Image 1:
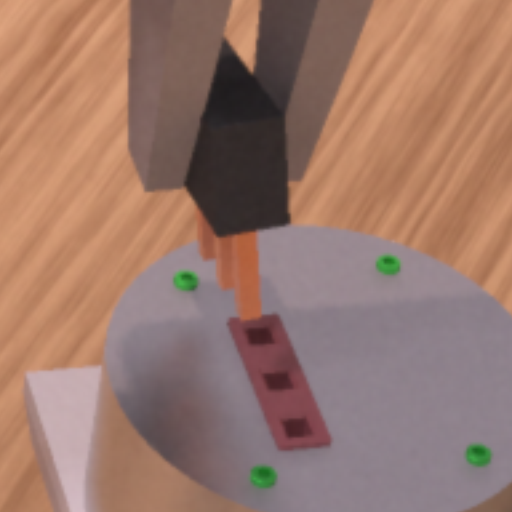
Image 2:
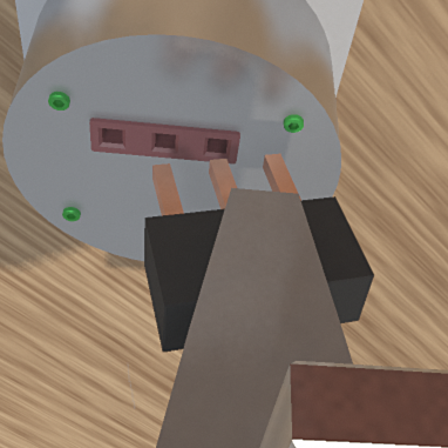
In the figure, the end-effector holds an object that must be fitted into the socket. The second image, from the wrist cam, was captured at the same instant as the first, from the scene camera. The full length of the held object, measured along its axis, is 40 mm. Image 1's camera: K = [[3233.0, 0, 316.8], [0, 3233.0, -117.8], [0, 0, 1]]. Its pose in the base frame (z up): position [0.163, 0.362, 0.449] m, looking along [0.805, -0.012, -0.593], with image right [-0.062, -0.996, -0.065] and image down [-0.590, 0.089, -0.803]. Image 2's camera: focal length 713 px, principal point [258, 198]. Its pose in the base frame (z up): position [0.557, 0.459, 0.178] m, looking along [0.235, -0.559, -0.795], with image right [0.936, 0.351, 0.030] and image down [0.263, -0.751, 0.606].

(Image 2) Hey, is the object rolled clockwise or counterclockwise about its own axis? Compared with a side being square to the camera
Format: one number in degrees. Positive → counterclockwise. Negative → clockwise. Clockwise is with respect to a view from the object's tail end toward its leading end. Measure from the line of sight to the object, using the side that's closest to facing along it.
-19
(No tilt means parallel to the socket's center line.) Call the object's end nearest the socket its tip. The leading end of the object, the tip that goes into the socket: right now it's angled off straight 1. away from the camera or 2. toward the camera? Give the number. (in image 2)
1
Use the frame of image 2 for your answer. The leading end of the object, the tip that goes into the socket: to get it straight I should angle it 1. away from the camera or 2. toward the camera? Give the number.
2
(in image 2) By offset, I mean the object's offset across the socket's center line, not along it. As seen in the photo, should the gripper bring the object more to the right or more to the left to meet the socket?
It should bring it more to the left.
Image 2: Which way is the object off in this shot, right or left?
It's off to the right.
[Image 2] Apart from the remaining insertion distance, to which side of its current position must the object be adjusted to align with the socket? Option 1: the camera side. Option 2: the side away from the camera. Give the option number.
2
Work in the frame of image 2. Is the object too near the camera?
Yes
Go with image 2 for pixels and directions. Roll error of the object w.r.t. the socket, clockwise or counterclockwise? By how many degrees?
0°
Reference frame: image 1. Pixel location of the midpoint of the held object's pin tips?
[229, 284]
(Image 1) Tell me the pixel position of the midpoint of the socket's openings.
[279, 378]
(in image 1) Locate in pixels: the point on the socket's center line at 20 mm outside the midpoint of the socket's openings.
[295, 292]
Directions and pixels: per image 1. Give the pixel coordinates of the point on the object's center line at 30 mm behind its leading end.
[220, 130]
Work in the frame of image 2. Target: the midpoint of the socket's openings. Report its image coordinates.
[165, 143]
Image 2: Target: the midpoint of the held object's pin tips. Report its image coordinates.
[217, 165]
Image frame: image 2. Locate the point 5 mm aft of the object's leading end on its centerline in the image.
[223, 181]
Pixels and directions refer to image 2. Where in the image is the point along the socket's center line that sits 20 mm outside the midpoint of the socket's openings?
[157, 211]
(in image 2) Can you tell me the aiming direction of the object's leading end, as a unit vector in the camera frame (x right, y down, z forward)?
[-0.27, -0.68, 0.68]
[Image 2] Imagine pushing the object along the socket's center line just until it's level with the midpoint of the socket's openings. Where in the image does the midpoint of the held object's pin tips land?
[219, 124]
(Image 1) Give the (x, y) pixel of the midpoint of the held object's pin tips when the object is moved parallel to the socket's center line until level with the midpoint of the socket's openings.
[219, 337]
